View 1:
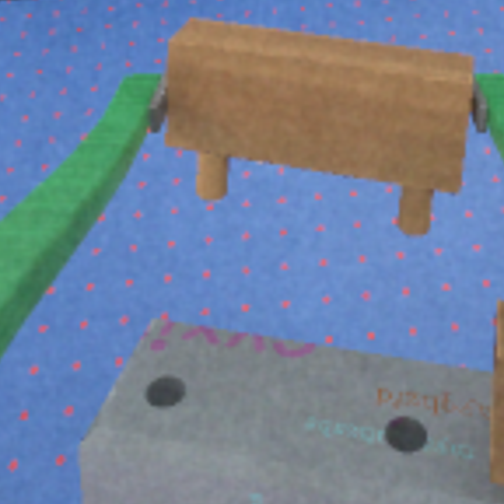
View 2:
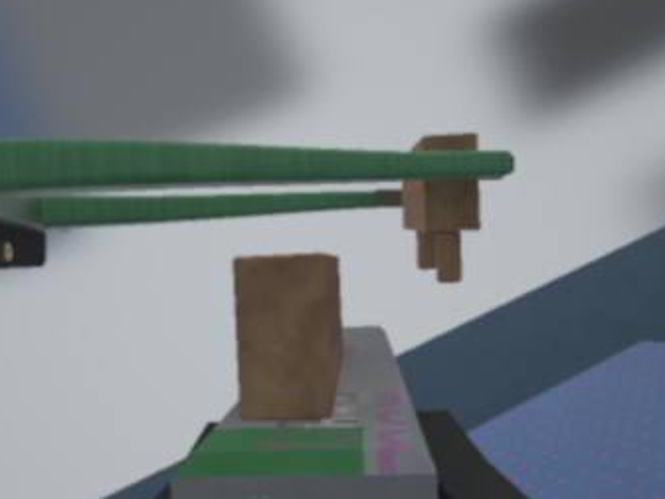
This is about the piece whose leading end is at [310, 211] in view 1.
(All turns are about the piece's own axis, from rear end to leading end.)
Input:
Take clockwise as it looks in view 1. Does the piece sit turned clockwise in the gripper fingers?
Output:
yes
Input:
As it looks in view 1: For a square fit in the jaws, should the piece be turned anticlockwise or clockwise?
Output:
anticlockwise
